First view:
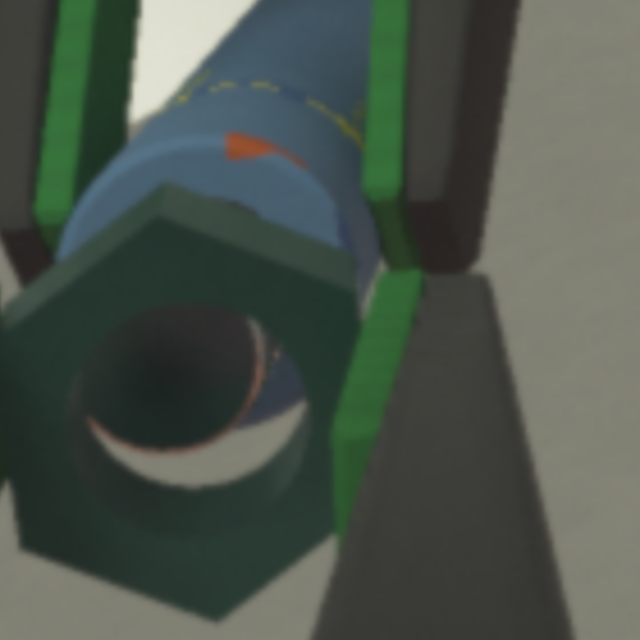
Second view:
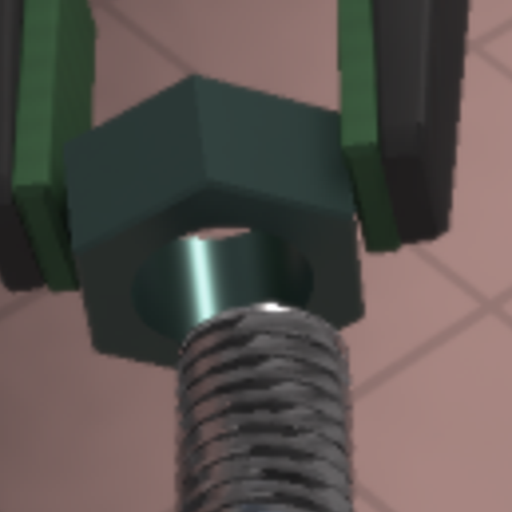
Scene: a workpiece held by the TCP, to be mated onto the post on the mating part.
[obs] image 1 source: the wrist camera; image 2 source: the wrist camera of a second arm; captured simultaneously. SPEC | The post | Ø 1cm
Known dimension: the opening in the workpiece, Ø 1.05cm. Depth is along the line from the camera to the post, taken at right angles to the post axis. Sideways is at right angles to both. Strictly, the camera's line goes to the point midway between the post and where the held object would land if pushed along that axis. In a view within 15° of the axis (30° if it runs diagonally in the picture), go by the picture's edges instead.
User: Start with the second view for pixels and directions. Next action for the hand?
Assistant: Swing the workpiece's back end 5° right, pivoting on its leading end. Move the workpiece 2.2 mm right. Then push it straight on.
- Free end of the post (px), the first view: (161,358)
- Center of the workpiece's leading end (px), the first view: (194,374)
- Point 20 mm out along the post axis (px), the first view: (94,467)
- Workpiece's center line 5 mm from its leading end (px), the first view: (190,401)
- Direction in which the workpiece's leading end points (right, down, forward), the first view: [-0.10, -0.12, 0.99]
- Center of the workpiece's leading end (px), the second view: (223,288)
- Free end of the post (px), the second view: (263,354)
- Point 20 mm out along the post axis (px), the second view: (259,95)
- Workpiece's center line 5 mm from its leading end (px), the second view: (215,224)
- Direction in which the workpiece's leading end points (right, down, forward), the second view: [0.19, 0.78, -0.59]
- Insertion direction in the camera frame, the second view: [0.09, 0.80, -0.59]
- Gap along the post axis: 4.9 mm
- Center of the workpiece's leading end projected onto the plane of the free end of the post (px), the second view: (223,355)
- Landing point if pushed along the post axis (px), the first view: (208,350)
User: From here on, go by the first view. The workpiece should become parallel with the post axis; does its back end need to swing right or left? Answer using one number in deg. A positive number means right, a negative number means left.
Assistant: -5
